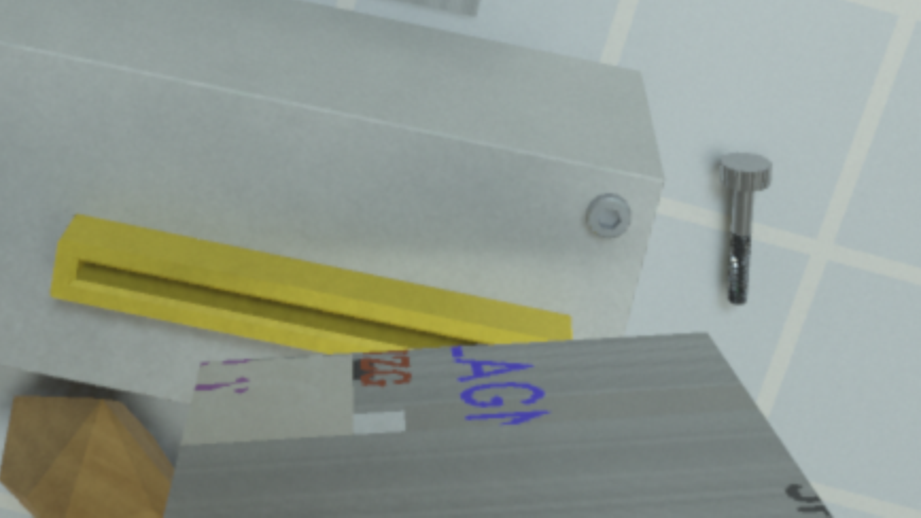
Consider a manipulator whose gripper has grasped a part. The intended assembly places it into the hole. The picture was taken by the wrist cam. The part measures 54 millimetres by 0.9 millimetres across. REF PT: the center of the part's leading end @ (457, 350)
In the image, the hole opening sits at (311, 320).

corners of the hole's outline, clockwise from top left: (76, 262), (548, 359), (543, 378), (73, 281)
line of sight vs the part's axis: 20 degrees
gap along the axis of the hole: 13.7 mm
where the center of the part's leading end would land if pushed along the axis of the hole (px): (461, 290)

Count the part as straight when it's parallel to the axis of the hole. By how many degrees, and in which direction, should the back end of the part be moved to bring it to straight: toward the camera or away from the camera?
10°, away from the camera

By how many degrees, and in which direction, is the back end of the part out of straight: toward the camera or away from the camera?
10°, toward the camera

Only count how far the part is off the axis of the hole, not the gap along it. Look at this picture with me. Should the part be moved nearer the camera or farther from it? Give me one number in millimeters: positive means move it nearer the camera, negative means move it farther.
-7.0 mm

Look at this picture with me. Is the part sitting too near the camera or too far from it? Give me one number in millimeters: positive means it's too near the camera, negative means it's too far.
+7.0 mm

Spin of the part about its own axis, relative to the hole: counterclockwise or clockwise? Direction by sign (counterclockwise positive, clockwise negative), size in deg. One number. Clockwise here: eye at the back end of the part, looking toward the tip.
+14

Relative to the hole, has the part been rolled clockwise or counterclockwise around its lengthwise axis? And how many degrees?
counterclockwise, 14 degrees
